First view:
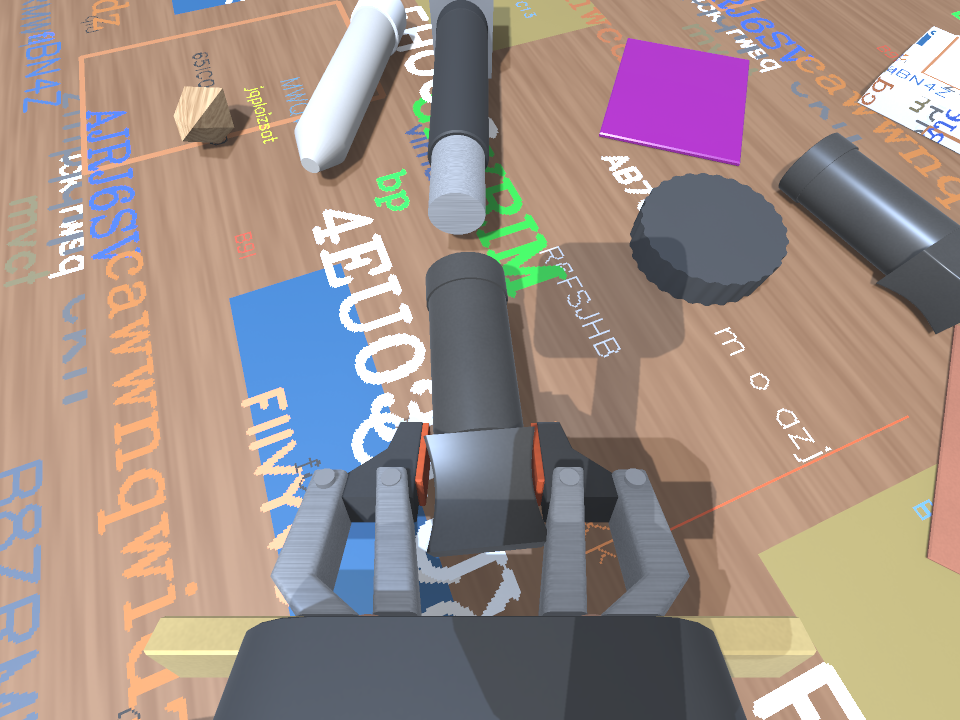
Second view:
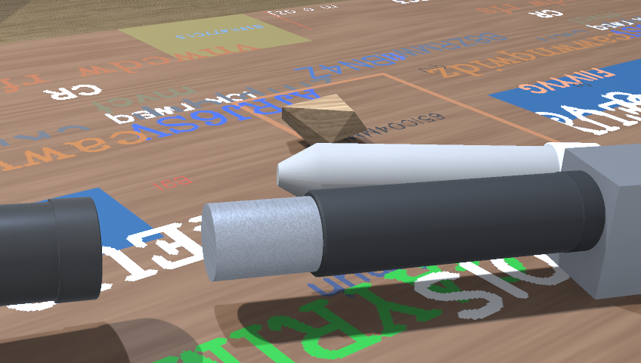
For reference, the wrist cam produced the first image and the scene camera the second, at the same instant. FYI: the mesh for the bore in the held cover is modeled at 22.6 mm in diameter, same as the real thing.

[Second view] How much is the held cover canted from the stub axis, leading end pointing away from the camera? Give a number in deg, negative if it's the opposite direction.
6

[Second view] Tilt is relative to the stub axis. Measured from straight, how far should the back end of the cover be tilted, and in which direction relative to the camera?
6°, away from the camera

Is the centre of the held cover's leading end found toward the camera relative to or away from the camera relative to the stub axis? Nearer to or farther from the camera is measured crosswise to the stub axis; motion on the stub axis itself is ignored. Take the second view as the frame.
toward

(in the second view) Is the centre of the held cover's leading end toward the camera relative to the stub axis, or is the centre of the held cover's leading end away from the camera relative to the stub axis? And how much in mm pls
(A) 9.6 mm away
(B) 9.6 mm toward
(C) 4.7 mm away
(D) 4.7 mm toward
D

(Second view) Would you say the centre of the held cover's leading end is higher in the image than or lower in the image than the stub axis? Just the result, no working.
higher

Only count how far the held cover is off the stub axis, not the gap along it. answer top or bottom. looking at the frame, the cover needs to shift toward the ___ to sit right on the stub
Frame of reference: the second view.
bottom
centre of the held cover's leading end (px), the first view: (465, 278)
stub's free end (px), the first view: (456, 214)
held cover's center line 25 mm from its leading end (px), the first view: (470, 344)
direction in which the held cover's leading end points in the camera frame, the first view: [-0.09, -0.88, 0.46]
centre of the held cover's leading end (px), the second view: (93, 247)
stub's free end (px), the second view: (208, 242)
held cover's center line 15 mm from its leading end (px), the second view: (31, 252)
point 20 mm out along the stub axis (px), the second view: (132, 249)
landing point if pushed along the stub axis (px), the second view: (211, 237)
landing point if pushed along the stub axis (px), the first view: (466, 208)

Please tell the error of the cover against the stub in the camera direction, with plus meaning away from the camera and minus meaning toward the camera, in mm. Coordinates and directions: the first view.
-3.5 mm

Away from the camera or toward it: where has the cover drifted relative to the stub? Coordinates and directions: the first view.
Toward it
